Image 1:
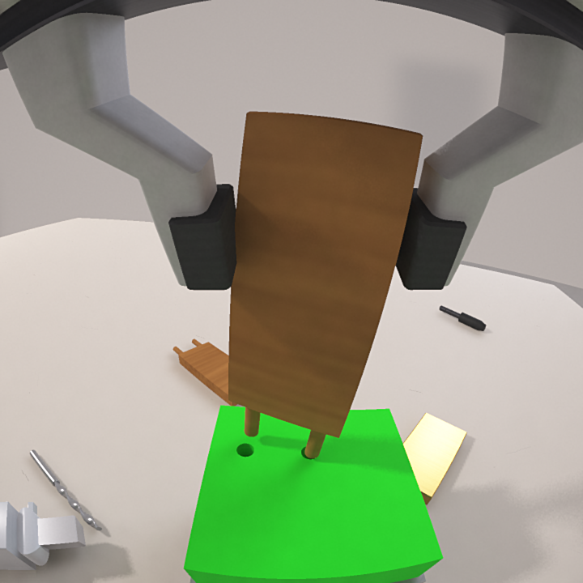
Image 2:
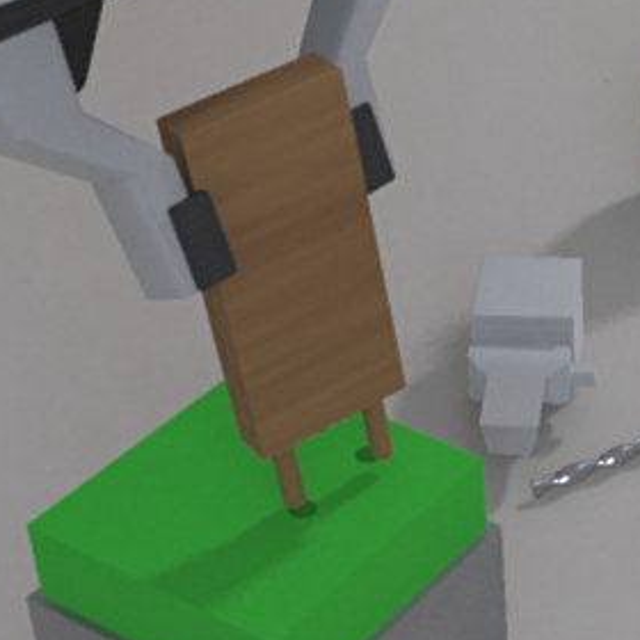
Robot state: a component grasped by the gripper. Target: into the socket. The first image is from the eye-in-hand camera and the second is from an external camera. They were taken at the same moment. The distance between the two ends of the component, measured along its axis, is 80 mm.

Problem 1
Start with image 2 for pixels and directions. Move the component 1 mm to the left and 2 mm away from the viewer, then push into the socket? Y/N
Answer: No. Tilt the component's top 5° to the right, pivoting on its tip. Twist it 19° anticlockwise, as seen from its top. Then make that move, and push it straight in.
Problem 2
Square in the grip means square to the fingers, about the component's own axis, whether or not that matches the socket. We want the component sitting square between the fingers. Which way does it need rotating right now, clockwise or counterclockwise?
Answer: It needs rotating counterclockwise, by 18°.
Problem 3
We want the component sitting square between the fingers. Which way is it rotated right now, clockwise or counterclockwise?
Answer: Right now it's rotated clockwise, by 18°.
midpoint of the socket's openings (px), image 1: (277, 451)
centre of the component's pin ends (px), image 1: (280, 443)
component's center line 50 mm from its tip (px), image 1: (309, 284)
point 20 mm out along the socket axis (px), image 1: (280, 402)
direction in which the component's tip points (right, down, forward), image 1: [-0.13, 0.90, 0.42]
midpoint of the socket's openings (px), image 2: (336, 481)
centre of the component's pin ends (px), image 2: (339, 479)
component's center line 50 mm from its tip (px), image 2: (286, 250)
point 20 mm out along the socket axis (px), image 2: (326, 392)
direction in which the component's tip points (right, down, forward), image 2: [0.08, 0.80, 0.59]
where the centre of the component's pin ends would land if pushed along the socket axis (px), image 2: (340, 487)
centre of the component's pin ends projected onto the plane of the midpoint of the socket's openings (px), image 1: (280, 447)
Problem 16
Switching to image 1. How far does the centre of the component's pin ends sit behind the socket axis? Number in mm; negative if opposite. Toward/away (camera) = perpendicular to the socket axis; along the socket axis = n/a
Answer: 2
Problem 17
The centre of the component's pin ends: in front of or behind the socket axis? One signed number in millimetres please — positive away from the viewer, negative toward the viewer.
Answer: 2
